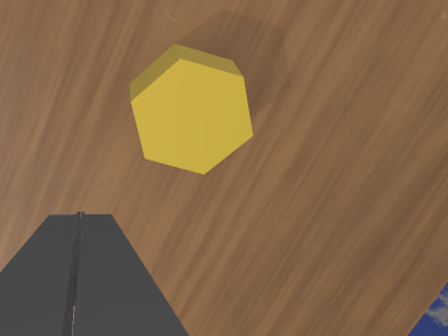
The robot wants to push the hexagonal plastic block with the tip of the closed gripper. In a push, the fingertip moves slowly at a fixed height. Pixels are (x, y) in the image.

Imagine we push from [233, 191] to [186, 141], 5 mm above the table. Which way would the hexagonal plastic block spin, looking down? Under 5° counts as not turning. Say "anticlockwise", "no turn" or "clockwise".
clockwise
